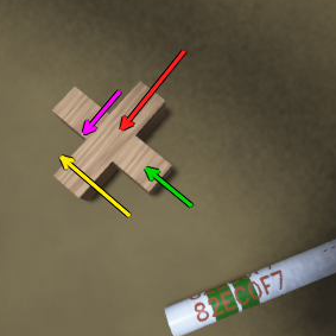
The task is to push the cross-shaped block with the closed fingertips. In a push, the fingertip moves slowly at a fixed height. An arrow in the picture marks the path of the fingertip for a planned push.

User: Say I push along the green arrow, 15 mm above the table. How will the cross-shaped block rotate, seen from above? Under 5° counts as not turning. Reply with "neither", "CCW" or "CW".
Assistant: neither
